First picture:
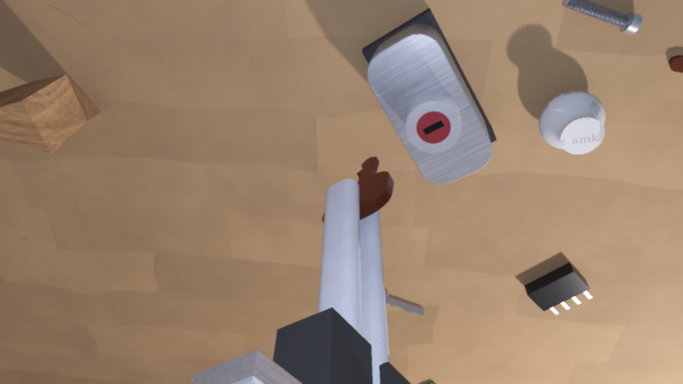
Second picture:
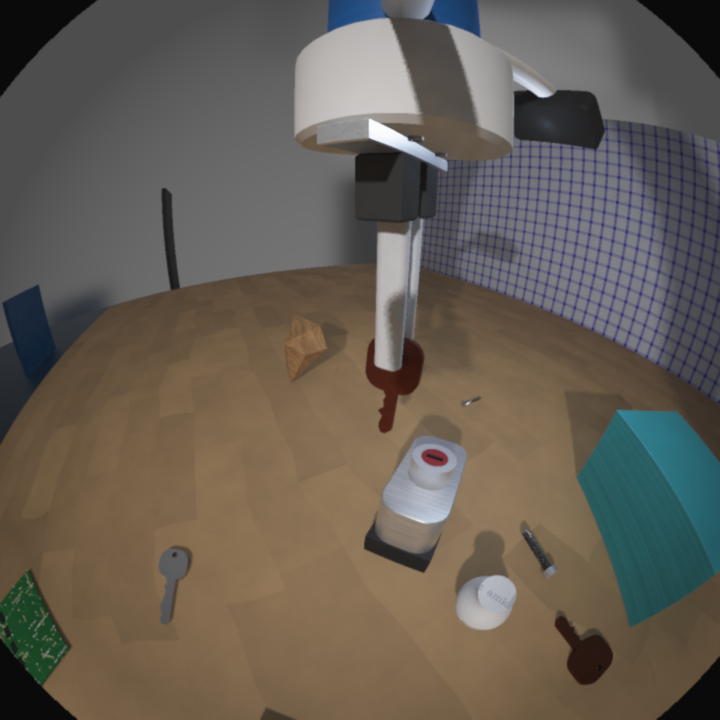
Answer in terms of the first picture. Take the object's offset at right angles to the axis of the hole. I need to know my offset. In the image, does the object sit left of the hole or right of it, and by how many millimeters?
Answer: Left of it, 25 mm
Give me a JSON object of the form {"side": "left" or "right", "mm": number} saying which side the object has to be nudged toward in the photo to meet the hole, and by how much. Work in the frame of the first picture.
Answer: {"side": "right", "mm": 25}
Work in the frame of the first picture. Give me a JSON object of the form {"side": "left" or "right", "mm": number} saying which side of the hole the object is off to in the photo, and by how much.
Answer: {"side": "left", "mm": 25}
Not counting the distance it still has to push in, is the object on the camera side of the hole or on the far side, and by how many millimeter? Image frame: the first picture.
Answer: On the far side, 18 mm.
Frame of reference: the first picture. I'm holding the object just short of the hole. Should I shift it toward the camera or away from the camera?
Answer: I should shift it toward the camera.
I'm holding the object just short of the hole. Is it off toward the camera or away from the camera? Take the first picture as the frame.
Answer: It's off away from the camera.
